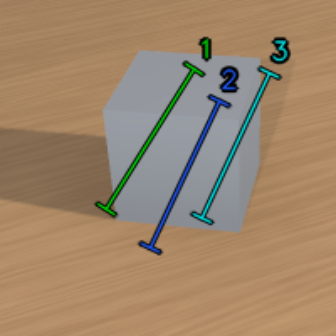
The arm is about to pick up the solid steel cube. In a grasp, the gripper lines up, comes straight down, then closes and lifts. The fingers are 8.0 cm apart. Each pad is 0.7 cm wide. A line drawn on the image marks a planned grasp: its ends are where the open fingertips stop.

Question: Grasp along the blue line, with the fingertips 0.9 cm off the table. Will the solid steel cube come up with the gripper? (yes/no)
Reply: yes
